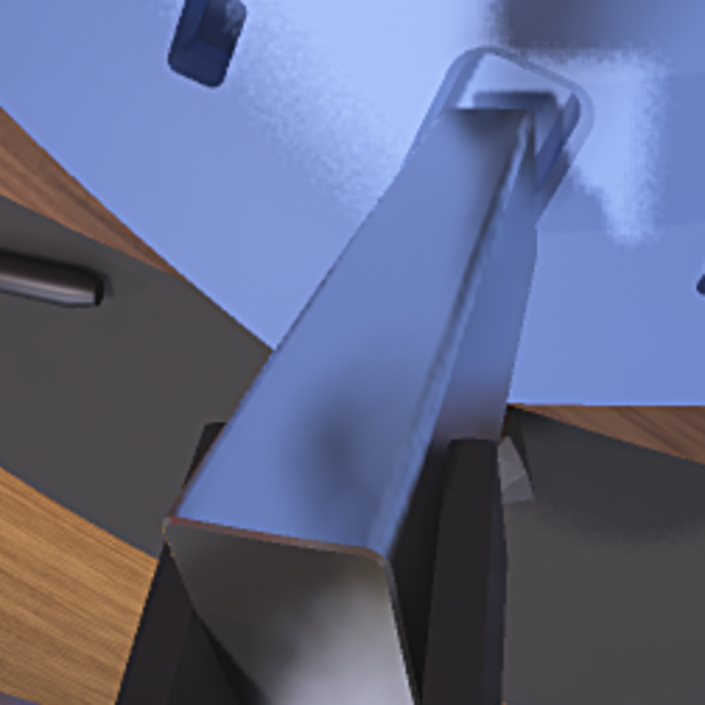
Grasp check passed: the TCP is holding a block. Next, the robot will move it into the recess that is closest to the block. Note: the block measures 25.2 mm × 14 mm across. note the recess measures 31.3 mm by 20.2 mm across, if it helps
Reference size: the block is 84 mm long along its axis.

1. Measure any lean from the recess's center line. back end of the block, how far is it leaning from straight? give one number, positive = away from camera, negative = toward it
-7°
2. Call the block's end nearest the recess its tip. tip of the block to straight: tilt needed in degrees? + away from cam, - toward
-7°
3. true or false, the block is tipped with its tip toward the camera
false
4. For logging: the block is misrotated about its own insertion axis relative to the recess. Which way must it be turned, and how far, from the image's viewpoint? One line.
clockwise 28 degrees
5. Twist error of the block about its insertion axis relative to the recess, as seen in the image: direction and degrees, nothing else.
counterclockwise 28°
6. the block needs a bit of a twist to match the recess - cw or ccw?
cw
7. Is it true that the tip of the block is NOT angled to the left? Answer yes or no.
yes
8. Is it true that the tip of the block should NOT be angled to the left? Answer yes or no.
no
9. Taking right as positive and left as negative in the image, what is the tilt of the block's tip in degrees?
8°
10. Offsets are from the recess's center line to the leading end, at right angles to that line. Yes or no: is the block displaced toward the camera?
No
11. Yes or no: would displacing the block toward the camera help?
Yes
